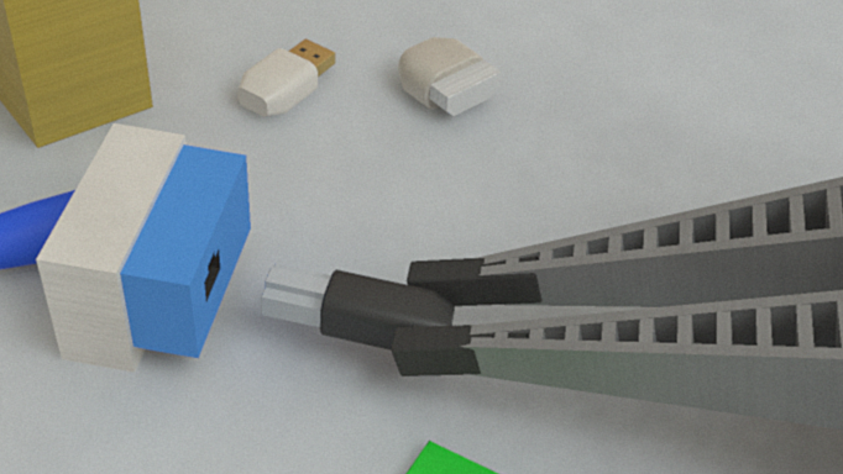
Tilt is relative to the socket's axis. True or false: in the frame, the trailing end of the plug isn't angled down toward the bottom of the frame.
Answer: False
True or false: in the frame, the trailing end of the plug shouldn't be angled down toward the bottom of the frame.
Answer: True
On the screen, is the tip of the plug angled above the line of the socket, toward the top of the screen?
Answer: Yes
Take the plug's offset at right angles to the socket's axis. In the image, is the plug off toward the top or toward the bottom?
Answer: Bottom
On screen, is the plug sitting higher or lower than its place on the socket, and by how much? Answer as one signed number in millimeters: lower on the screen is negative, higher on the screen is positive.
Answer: -0.9 mm
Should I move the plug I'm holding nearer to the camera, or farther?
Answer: I should move it nearer.
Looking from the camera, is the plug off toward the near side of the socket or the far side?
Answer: Far side
